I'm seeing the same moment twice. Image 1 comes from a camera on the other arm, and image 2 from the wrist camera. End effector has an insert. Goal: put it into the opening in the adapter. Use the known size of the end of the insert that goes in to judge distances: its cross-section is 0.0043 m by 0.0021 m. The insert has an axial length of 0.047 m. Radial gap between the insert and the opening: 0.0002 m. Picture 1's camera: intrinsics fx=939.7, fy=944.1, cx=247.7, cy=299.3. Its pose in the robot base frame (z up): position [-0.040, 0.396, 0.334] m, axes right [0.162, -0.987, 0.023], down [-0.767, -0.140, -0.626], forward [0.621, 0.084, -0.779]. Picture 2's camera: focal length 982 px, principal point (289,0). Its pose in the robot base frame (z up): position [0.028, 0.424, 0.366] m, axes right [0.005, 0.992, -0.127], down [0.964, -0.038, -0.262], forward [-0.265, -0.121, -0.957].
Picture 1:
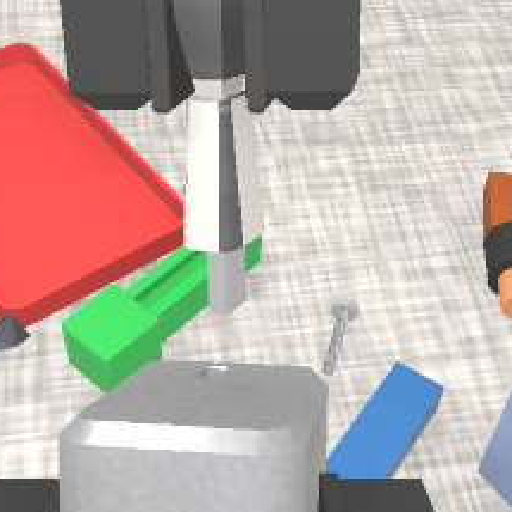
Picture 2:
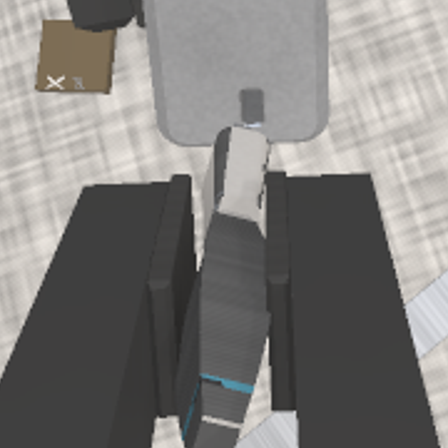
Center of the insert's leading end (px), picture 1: (228,306)
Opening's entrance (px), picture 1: (212,371)
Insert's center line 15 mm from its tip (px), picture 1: (221,151)
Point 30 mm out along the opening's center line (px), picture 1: (215,53)
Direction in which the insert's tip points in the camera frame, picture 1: [0.03, 0.93, 0.36]
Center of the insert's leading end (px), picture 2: (238,142)
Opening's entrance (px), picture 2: (252,107)
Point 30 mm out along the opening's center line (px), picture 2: (248,306)
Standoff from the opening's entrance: 6.4 mm
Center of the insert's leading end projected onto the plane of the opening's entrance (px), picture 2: (239,108)
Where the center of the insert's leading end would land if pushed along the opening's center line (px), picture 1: (227,371)
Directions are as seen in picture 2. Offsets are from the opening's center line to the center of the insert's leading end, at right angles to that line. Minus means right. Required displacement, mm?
-1.4 mm
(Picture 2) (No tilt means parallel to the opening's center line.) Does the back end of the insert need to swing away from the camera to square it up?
Yes
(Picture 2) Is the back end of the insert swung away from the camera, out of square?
No
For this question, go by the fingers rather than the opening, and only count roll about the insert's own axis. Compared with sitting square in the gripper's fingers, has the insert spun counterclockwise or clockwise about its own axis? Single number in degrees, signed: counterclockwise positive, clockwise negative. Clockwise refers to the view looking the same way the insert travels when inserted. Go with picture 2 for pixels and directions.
-18.3
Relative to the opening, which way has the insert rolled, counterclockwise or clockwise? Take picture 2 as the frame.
Clockwise
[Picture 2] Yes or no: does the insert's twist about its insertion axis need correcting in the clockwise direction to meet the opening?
No
